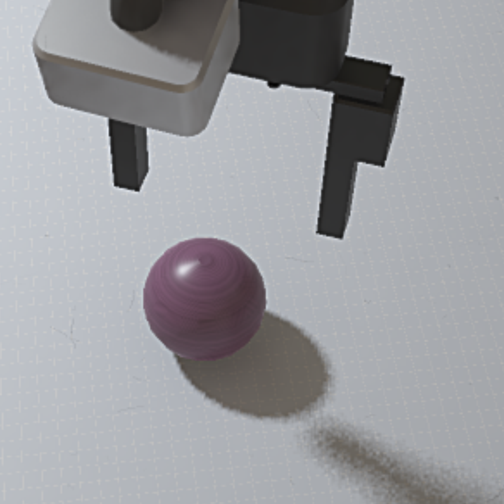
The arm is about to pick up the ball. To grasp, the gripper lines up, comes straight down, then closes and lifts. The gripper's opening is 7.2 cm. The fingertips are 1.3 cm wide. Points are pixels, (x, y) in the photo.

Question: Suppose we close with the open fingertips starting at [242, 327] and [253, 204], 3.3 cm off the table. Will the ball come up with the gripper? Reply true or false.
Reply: false
